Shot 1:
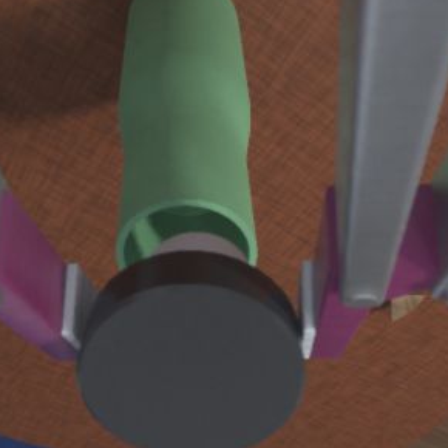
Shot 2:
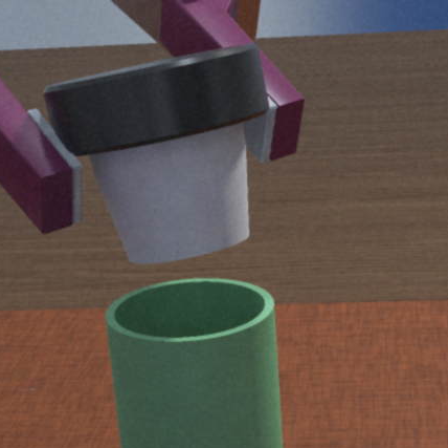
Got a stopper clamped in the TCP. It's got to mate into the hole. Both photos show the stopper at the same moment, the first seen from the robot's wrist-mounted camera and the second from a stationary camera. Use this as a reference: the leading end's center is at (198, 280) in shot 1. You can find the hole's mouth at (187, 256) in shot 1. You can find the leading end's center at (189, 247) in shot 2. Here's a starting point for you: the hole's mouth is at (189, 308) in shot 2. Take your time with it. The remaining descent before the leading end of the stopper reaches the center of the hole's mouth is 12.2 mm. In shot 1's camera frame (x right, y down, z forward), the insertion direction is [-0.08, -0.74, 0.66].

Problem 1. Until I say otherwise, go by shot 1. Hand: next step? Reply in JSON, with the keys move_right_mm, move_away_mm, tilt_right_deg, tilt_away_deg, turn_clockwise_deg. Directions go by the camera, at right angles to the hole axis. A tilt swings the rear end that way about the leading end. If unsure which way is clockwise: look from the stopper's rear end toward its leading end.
{"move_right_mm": -2.5, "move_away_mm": 3.2, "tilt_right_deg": 3, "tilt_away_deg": 12, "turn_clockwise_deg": 0}
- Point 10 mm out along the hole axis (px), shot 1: (187, 283)
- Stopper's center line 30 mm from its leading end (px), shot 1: (193, 357)
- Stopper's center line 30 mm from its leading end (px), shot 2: (158, 105)
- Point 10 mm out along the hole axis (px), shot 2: (185, 263)
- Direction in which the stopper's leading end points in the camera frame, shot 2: [0.20, 0.94, 0.27]
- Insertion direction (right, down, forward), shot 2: [0.06, 0.90, 0.42]
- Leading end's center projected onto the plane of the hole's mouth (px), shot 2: (194, 301)
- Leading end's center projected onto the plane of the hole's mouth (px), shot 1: (197, 247)
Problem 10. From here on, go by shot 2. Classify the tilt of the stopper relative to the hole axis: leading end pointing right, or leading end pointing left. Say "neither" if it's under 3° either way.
Right
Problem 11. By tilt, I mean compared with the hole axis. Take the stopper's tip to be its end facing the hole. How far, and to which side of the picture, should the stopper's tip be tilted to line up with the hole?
7.2° to the left
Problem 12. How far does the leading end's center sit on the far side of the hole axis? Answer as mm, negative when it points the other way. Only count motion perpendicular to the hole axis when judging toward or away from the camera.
4
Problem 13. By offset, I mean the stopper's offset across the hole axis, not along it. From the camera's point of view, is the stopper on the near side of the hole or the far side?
The far side.
